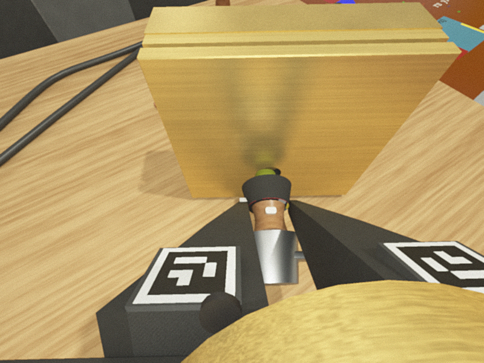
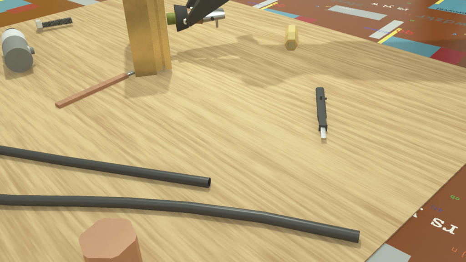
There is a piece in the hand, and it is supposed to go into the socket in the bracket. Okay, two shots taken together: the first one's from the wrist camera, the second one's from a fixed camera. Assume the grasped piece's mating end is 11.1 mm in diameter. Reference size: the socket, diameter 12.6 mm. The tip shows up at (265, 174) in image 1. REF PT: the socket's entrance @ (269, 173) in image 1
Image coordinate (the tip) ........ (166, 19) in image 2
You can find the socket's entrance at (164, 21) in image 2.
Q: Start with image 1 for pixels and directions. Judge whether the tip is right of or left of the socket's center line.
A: left
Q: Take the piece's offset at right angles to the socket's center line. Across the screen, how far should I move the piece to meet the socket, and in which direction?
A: 2.6 mm to the right
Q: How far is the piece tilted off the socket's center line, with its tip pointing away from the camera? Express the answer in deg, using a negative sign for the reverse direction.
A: 0
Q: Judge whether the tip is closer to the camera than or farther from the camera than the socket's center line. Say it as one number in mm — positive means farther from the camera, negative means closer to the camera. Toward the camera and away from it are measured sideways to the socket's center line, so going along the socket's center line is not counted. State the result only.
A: -3.4
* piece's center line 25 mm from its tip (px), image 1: (269, 217)
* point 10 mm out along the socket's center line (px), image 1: (271, 189)
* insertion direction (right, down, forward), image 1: [-0.02, -0.85, 0.53]
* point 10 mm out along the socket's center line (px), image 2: (175, 20)
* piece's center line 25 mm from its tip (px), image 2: (192, 16)
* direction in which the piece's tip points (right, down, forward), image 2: [-0.98, 0.14, -0.15]
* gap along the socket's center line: 2.4 mm
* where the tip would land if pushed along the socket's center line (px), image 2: (164, 19)
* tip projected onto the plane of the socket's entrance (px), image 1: (264, 170)
